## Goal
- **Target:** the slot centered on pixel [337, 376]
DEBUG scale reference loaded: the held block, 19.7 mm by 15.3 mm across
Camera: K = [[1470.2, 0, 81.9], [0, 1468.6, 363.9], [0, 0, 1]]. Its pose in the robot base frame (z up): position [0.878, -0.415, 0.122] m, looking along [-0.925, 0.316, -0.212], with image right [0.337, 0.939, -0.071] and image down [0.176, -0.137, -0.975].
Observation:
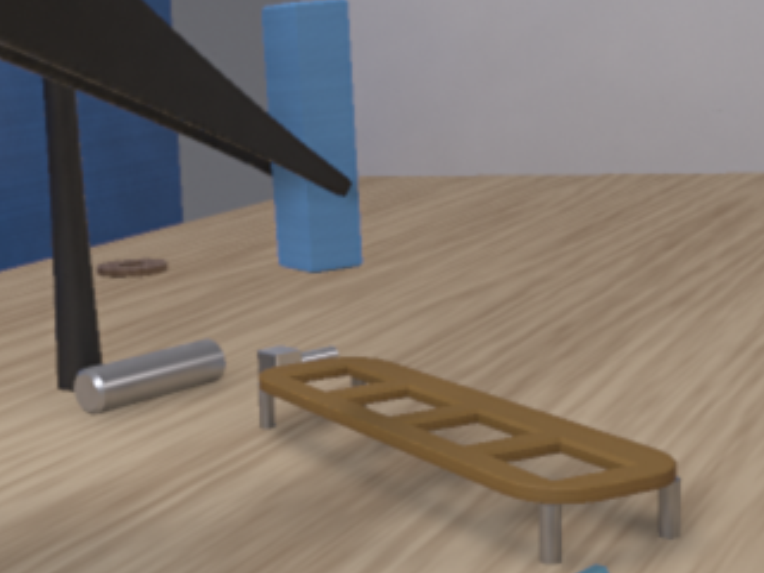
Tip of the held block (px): (320, 267)
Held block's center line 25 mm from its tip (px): (314, 175)
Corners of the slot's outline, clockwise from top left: (285, 373), (347, 364), (391, 379), (326, 390)
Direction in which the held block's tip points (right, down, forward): [0.09, 0.97, 0.20]
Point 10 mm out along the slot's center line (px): (336, 344)
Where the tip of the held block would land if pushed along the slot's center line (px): (325, 408)
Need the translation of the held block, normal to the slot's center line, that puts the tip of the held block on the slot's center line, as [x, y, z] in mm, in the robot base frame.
[-32.1, 21.9, 0.0]
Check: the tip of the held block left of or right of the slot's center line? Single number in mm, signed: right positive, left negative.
-3.8
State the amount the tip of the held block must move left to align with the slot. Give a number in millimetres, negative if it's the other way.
-3.8
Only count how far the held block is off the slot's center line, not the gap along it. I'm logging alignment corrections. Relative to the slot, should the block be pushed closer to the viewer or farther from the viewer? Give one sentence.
It should be pushed farther from the viewer.
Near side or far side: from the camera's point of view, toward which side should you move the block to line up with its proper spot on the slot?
Far side
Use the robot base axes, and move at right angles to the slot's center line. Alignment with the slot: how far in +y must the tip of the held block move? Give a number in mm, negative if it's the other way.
21.9
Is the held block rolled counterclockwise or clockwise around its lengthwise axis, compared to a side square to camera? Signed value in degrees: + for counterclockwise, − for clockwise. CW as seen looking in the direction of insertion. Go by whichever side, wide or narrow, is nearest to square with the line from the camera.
28
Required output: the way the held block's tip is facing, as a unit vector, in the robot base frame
[0.01, 0.02, -1.00]
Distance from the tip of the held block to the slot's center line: 38.8 mm
